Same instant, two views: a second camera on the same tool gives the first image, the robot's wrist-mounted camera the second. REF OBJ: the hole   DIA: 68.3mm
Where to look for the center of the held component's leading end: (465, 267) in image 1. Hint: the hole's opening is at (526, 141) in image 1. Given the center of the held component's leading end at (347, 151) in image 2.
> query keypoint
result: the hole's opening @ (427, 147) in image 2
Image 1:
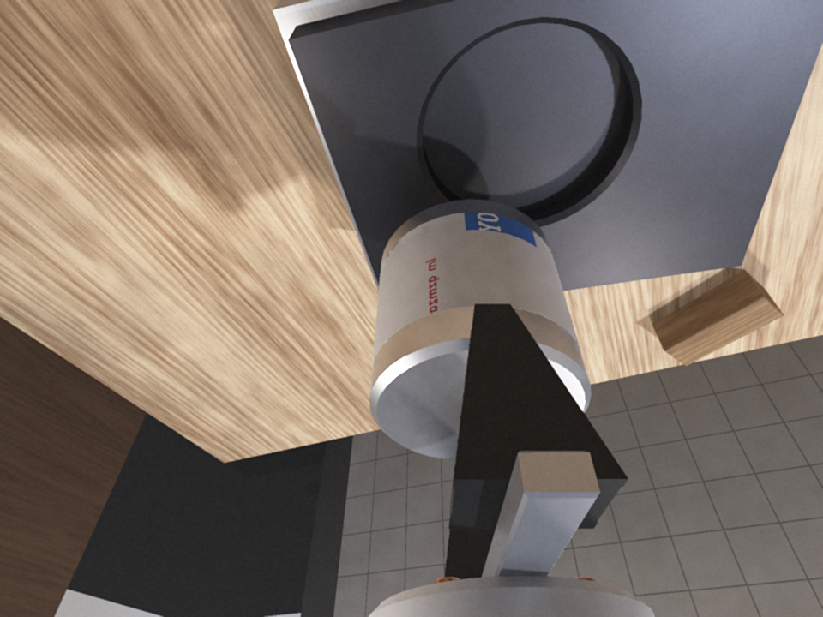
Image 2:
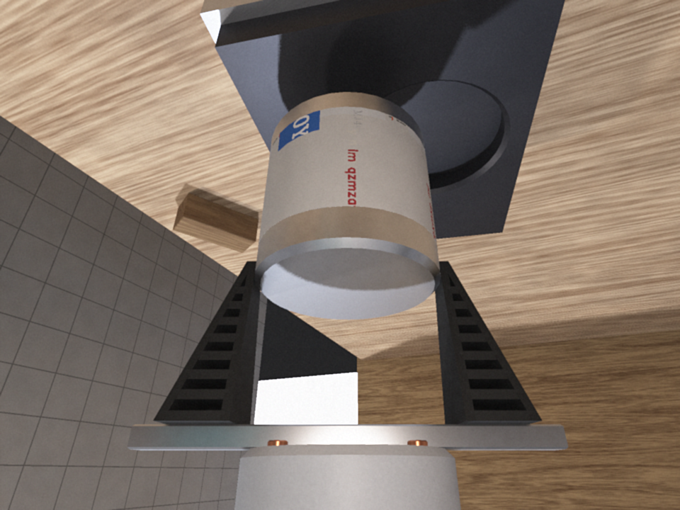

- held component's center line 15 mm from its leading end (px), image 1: (468, 297)
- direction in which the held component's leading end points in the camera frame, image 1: [0.00, -0.72, 0.69]
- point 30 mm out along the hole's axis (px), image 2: (434, 200)
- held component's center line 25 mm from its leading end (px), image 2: (347, 203)
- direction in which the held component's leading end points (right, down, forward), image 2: [0.00, -0.88, 0.48]
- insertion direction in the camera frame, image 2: [0.00, -0.88, 0.48]
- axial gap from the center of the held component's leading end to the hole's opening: 21 mm
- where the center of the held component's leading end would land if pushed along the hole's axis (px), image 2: (347, 114)
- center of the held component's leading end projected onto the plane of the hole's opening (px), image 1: (461, 232)
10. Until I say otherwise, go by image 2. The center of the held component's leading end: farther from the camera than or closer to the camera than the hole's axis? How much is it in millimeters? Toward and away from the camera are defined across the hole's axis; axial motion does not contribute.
24 mm closer
